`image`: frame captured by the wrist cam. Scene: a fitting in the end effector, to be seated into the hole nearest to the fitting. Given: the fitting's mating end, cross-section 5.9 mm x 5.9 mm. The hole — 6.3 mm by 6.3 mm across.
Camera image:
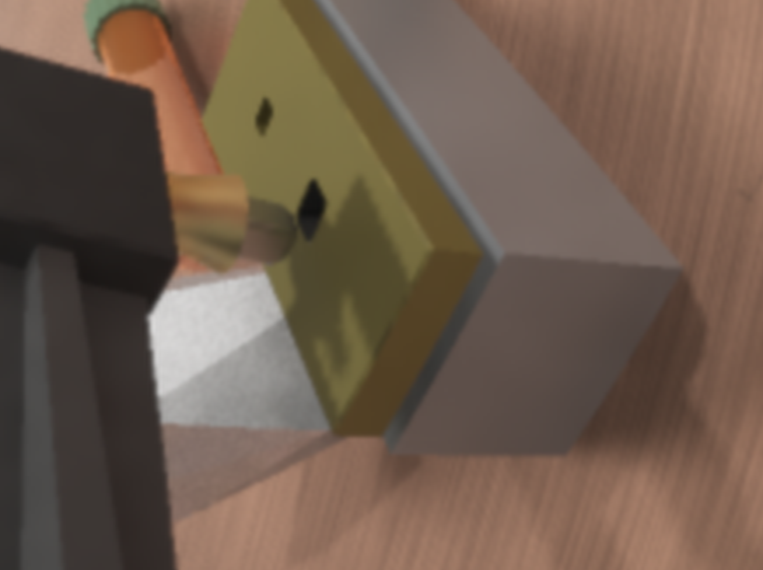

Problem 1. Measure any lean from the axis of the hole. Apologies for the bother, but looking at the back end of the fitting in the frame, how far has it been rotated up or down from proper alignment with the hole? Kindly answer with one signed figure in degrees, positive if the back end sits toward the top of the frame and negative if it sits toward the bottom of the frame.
+5°
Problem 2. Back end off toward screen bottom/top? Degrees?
Toward screen top, 5°
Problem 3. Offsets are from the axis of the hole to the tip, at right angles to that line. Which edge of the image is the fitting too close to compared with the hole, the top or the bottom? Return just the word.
bottom
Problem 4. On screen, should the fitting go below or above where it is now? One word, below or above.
above
